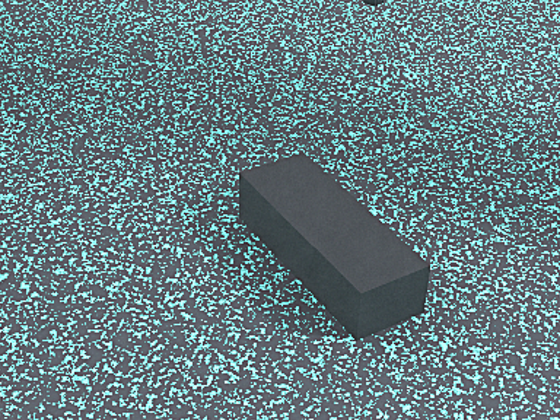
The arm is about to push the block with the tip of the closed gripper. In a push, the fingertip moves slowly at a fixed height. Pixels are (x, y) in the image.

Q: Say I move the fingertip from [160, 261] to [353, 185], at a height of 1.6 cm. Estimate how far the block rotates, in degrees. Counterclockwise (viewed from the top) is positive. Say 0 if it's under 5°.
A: -52
